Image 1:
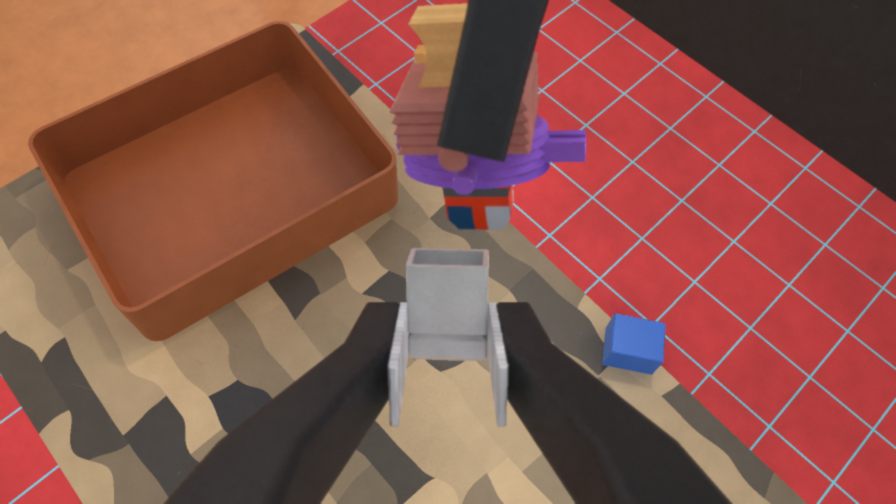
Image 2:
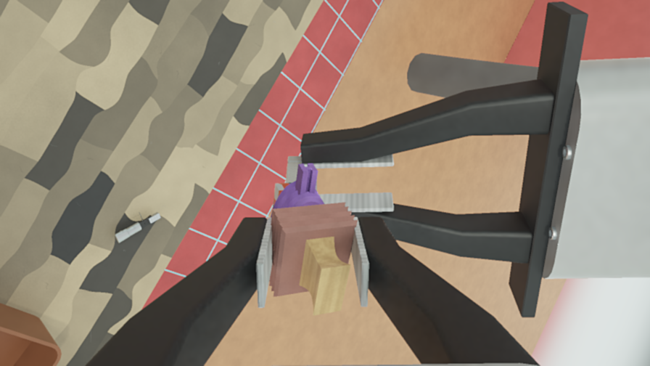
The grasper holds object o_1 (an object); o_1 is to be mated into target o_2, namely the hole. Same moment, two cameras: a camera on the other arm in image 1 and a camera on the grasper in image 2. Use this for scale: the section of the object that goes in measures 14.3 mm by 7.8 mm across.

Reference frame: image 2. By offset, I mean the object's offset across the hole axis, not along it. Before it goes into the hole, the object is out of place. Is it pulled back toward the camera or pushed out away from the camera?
Pulled back

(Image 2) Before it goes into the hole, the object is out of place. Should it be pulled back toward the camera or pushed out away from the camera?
Pushed out

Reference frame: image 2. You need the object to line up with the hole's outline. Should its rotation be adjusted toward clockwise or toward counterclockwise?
It should be adjusted toward counterclockwise.

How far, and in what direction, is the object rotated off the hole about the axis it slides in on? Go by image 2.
7 degrees clockwise

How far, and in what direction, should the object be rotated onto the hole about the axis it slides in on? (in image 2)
7 degrees counterclockwise

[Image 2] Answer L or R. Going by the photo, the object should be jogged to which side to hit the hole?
R

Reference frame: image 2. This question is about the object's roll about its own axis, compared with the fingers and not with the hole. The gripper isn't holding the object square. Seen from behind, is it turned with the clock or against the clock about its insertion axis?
It's turned with the clock.

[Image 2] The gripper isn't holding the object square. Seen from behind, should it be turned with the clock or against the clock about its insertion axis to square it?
It should be turned against the clock.

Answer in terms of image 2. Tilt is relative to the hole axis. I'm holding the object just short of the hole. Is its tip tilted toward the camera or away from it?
Toward the camera.

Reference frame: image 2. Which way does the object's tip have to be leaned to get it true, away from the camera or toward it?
Away

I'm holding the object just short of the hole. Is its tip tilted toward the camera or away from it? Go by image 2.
Toward the camera.

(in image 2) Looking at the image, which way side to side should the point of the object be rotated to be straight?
Right

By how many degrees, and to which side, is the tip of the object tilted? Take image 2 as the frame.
20° to the left

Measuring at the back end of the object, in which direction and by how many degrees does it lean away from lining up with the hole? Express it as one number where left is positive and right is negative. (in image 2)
-20°
